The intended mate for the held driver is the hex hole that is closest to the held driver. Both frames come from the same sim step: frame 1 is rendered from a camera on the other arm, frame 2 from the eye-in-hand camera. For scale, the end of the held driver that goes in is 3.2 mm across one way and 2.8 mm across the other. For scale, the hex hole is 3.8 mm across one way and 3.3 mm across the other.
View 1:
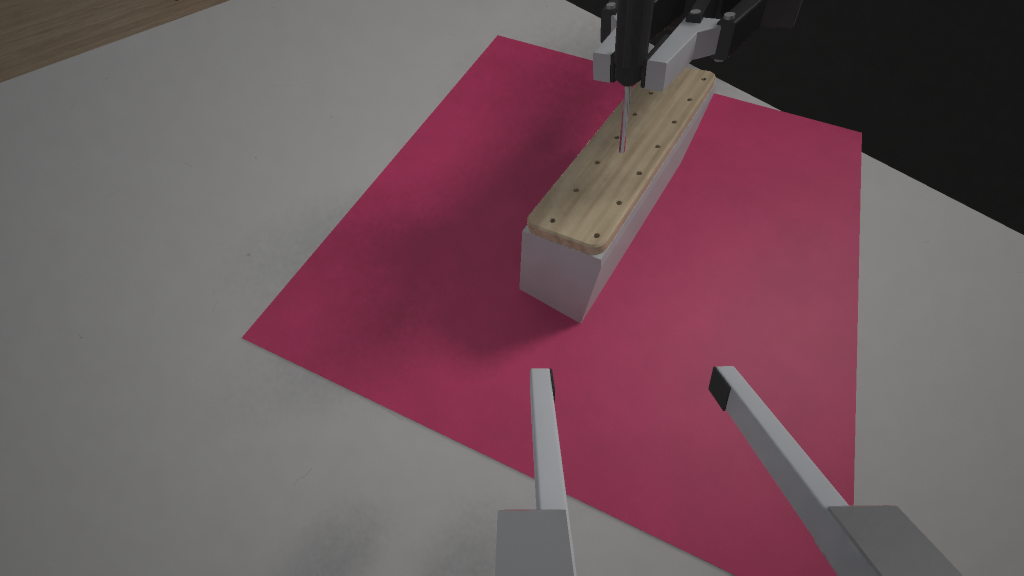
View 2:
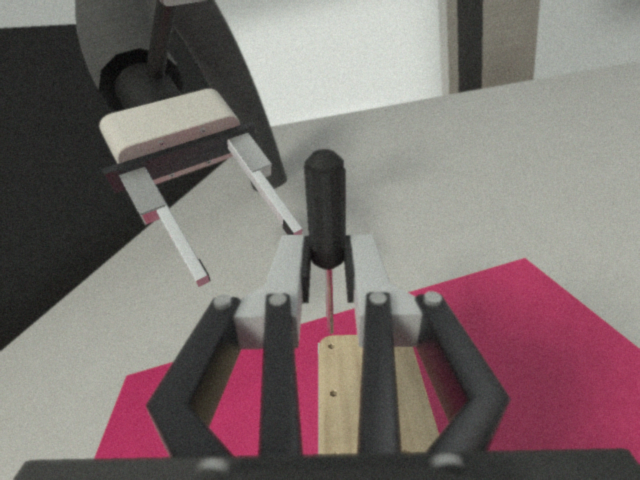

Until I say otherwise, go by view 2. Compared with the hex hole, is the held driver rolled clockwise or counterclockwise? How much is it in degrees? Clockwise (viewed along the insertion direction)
Unclear from this view: probably between 34° clockwise and 7° counterclockwise. I'd look again from closer, or from another side.
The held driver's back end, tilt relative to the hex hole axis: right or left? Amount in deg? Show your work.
Leading end at (330, 331)
50 mm back along its center line: (327, 236)
If it were straight, that would be at (329, 234)
The difference has a component of 2.7 px left
At about 2.71 px/mm, that's 2.7 / 2.71 = 1.0 mm
Its back end leans asin(1.0 / 50) = 1° that way, so its leading end points right
=> left, 1°
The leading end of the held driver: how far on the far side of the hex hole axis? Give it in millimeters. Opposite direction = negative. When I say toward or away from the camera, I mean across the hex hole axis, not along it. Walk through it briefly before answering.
View 2: leading end at (330, 331), hex hole at (333, 393)
View 1: leading end at (621, 151), hex hole at (618, 202)
Let g be the gap along the axis, d the offset away from view 2's camera, and s the offset to the right in view 2
s ≈ -1.2 mm
In view 2 it looks 25.0 mm out along the axis: 0.58 g + 0.82 d = 25.0
In view 1 it looks 26.5 mm out along the axis: 0.74 g - 0.62 d + 0.28 s = 26.5
Solving: g = 38.8 mm, d = 3.0 mm
=> 3.0
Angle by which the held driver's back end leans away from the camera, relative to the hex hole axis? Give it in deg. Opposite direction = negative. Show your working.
Leading end at (330, 331)
50 mm back along its center line: (327, 236)
If it were straight, that would be at (329, 234)
The difference has a component of 1.7 px closer to the camera
At about 1.37 px/mm, that's 1.7 / 1.37 = 1.2 mm
Its back end leans asin(1.2 / 50) = 1° that way, so its leading end points farther from the camera
=> -1
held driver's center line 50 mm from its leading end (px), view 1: (631, 53)
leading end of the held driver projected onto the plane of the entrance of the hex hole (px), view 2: (331, 387)
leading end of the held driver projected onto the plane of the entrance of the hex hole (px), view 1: (618, 206)
